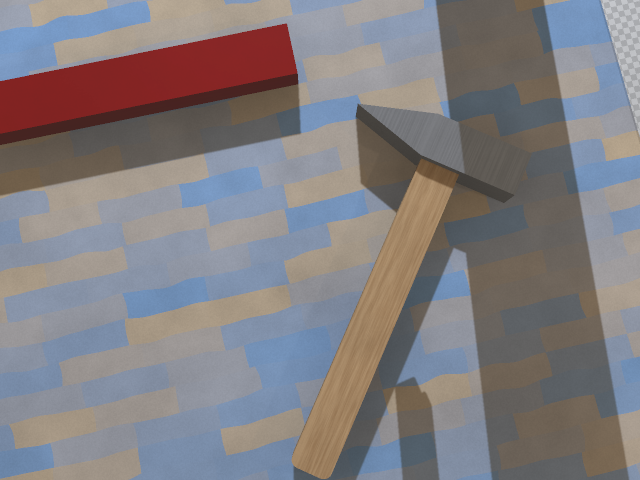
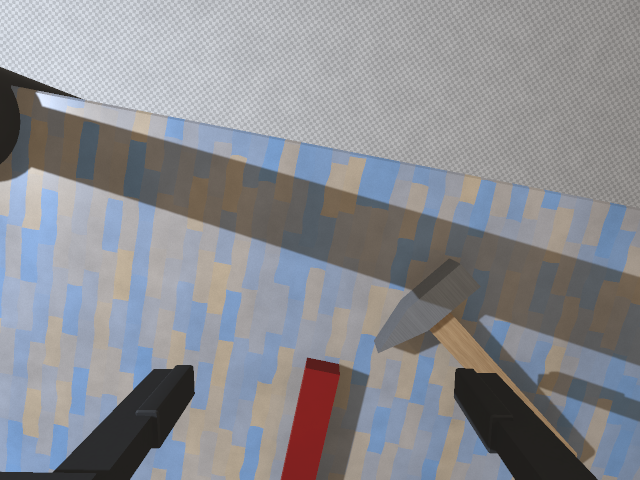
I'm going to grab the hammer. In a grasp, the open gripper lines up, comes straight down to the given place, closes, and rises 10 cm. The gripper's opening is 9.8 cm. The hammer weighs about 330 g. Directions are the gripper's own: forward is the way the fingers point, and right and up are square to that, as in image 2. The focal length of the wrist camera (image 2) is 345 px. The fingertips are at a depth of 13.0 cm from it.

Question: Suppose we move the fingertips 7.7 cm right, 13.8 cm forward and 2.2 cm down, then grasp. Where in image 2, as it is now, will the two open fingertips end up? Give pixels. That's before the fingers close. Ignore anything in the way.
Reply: [360, 313] and [486, 314]

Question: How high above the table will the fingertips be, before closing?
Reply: 1.3 cm

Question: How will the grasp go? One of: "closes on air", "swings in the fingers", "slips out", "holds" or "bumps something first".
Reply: holds
